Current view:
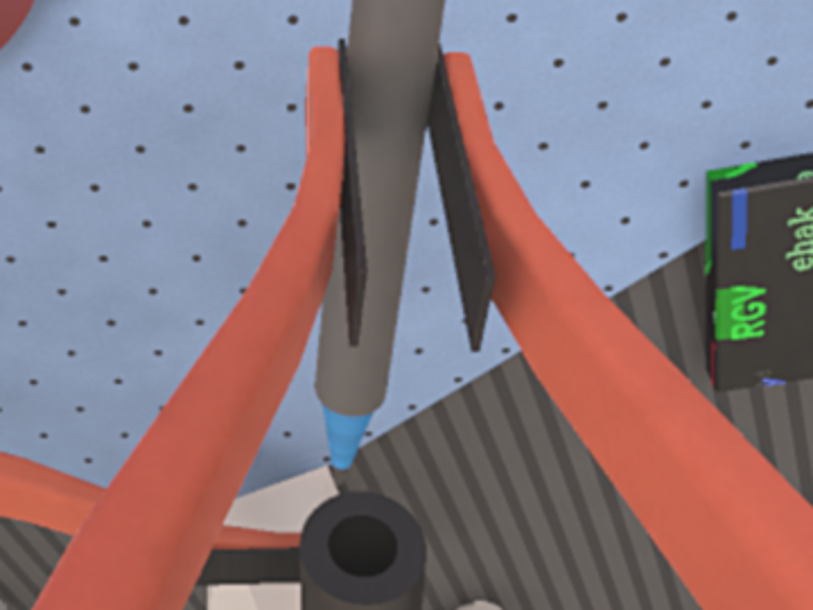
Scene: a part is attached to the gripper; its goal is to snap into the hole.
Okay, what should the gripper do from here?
Swing the part's tail end 4° left, pivoting on its leading end. Move the part 4 mm right and 2 mm toward the camera. Then slide it straight in.
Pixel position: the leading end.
[338, 482]
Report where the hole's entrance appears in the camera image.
[362, 545]
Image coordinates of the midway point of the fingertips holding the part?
[385, 74]
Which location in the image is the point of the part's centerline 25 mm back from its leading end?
[353, 362]
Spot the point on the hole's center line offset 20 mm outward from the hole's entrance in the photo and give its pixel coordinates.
[365, 457]
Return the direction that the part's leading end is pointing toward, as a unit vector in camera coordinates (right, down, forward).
[-0.04, 0.84, 0.54]
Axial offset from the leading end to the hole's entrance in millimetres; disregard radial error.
11 mm
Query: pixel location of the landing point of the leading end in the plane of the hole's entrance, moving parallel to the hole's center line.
[338, 530]
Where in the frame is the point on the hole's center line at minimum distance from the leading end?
[364, 497]
